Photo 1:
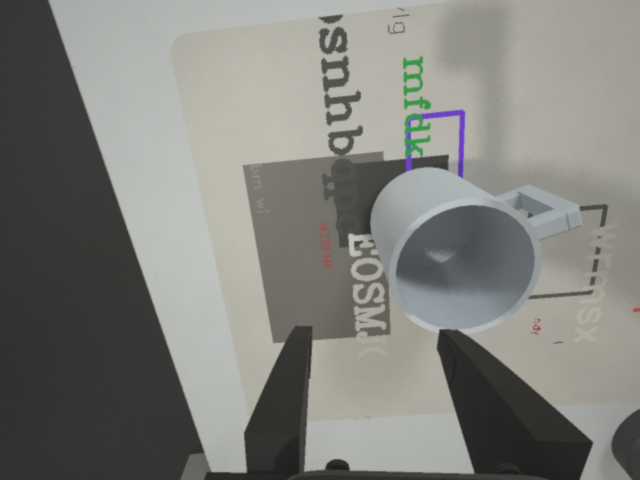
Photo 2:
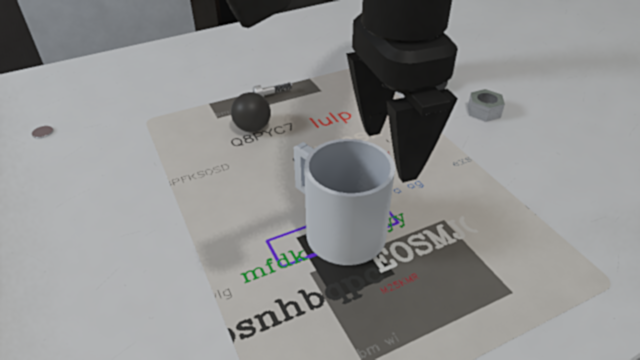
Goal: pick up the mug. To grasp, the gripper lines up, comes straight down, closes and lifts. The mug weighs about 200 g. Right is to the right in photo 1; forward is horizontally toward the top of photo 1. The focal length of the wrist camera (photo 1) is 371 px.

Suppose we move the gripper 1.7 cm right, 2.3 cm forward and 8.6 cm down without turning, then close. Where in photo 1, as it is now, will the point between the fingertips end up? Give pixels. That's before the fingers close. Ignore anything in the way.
(388, 217)

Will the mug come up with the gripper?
Yes
